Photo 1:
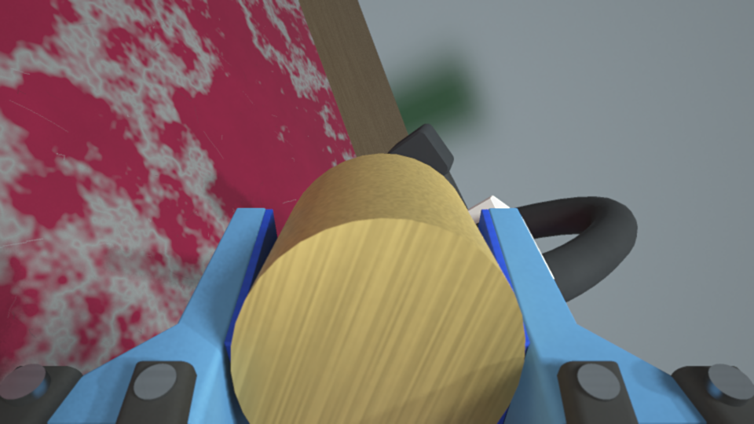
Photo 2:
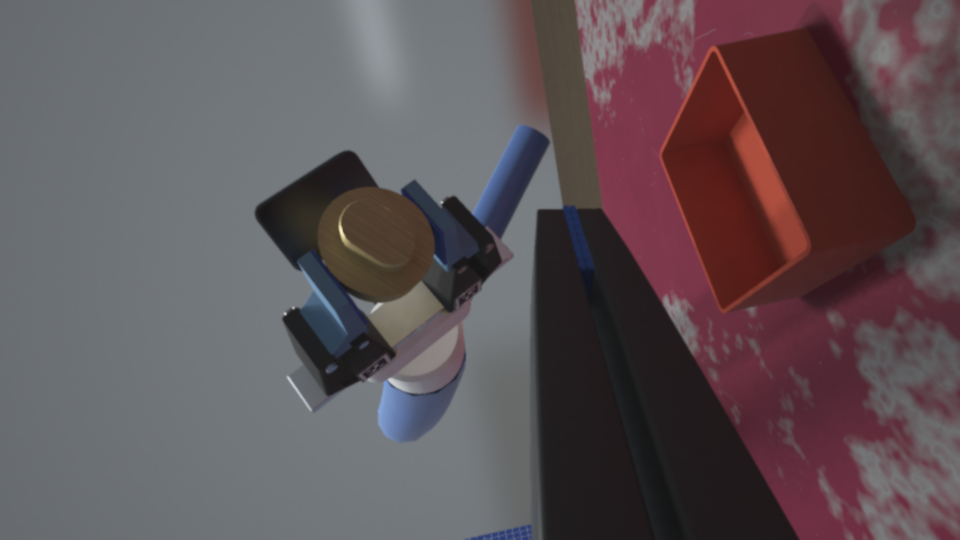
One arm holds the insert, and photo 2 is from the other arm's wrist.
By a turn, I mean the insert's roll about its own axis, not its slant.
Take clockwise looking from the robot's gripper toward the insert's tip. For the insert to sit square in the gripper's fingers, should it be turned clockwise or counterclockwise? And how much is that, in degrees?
19.9 degrees counterclockwise

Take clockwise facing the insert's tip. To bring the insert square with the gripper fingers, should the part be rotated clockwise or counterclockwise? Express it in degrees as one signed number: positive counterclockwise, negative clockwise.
-19.9

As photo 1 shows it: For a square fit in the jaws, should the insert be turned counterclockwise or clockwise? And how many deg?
19.9 degrees counterclockwise

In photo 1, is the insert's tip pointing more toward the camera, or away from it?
Away
